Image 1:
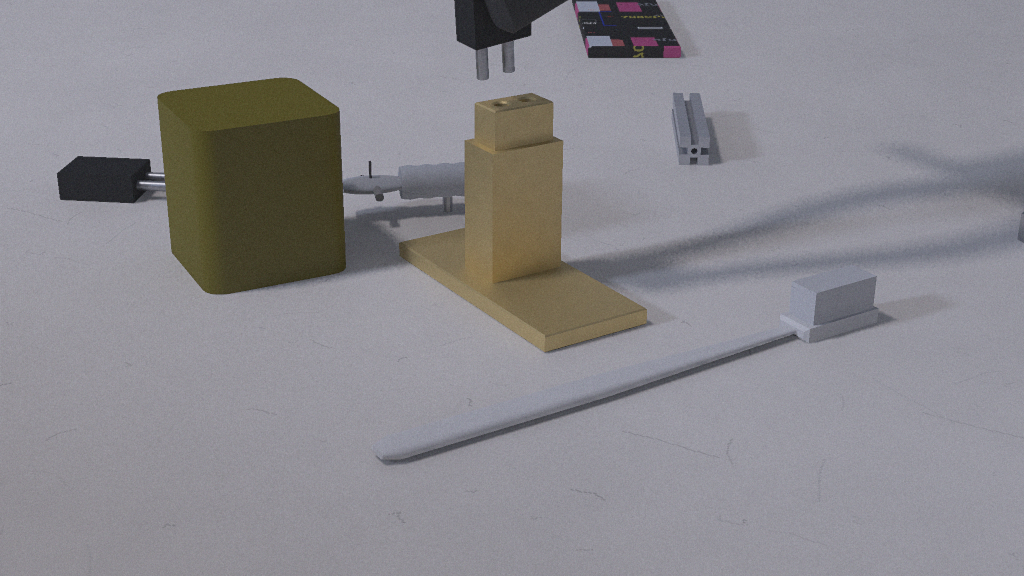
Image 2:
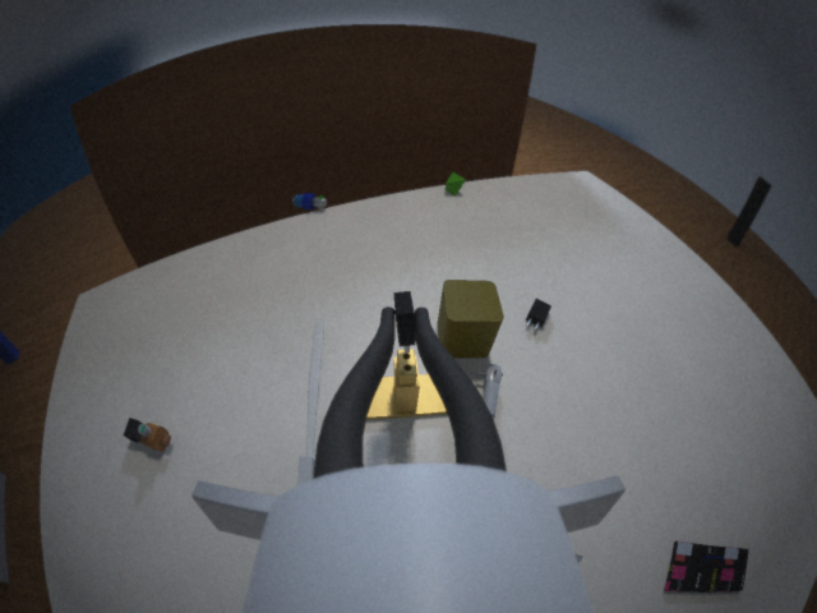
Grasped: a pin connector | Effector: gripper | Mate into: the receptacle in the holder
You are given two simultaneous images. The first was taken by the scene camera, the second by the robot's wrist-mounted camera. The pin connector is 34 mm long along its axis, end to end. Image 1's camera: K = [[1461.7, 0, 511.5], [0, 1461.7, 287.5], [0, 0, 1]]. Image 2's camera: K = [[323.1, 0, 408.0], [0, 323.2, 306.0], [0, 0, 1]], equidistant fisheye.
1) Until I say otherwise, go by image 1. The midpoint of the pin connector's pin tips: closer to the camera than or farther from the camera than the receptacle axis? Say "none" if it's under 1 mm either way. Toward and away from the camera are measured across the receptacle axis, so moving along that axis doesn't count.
closer
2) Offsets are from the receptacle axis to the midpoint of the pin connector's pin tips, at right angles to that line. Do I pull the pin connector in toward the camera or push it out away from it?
Push it out away from the camera, 3.2 mm.
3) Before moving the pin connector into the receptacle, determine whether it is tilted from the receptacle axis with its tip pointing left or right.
right
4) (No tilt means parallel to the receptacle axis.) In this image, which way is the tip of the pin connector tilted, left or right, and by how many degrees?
Right, 3 degrees
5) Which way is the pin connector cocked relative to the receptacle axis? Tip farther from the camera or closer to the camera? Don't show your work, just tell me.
farther
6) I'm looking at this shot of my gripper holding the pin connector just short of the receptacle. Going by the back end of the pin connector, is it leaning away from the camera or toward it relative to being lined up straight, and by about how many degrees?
Toward the camera, 6°
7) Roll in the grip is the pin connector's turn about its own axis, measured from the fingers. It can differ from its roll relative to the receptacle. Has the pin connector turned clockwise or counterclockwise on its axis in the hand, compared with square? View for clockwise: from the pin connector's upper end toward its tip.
counterclockwise
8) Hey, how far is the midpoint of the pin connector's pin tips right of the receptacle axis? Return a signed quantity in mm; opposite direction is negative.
-4.8
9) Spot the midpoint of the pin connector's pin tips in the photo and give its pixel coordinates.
(495, 74)
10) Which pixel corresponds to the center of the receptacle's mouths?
(514, 101)
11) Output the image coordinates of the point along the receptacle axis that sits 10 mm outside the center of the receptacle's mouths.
(514, 64)
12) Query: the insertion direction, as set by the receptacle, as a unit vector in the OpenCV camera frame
[-0.01, 0.92, 0.40]
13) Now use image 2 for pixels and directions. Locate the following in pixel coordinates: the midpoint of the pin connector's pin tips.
(406, 346)
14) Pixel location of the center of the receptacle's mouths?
(407, 361)
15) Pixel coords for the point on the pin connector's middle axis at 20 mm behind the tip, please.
(404, 321)
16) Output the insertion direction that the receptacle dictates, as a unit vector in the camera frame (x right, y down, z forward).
[-0.03, 0.67, 0.74]
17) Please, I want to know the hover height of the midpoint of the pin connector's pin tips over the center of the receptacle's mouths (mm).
8.1
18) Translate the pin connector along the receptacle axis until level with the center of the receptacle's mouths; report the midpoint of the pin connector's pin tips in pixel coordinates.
(406, 353)
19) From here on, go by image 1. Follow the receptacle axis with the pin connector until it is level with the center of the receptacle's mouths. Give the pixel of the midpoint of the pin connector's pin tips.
(495, 104)
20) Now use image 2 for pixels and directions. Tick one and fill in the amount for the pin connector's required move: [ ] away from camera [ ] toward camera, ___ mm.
Toward camera, 5.7 mm
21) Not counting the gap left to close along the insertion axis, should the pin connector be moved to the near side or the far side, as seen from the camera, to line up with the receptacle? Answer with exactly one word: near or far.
near
